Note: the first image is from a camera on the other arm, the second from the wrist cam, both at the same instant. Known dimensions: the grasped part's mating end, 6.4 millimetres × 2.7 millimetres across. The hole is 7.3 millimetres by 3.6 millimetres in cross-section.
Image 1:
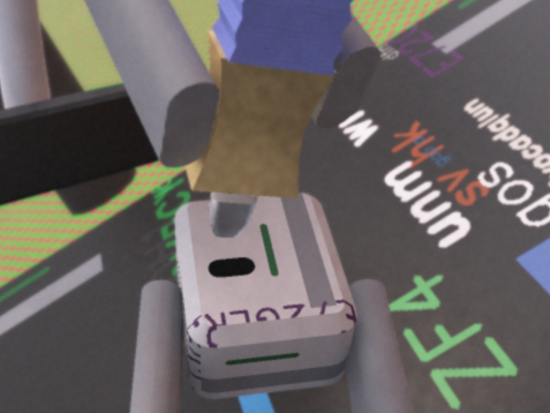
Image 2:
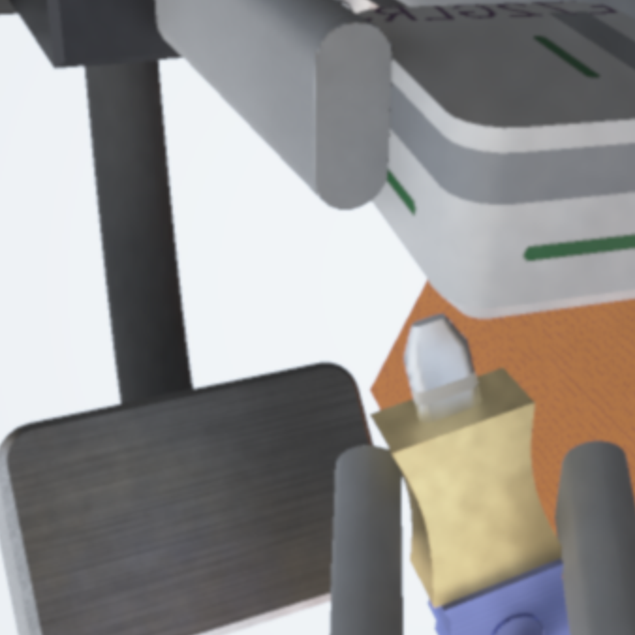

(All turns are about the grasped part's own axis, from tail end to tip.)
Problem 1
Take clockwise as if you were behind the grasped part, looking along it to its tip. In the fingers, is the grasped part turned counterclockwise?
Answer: no
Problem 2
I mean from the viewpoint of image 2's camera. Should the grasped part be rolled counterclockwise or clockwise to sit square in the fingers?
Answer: clockwise
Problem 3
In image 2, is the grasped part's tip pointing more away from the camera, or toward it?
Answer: toward
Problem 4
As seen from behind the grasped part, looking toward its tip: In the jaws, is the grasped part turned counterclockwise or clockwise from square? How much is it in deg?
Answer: clockwise, 15.3°
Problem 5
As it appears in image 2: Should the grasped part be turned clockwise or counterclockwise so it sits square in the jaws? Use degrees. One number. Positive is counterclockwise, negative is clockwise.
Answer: -15.3
